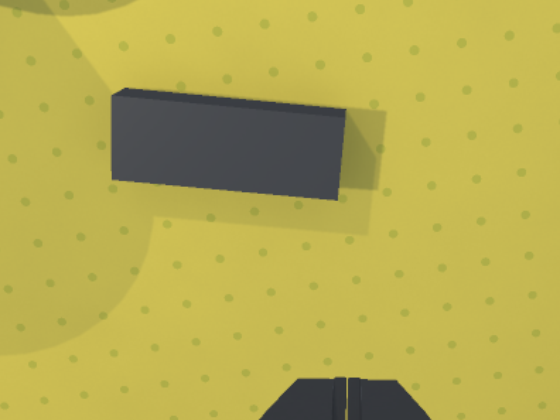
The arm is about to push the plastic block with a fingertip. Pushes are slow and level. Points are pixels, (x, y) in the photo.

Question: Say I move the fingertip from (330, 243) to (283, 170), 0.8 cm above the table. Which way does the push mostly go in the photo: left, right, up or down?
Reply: up

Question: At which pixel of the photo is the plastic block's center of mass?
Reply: (230, 143)

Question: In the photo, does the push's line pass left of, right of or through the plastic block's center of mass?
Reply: Right of it

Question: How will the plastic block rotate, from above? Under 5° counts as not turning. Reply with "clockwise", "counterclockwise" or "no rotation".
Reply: counterclockwise
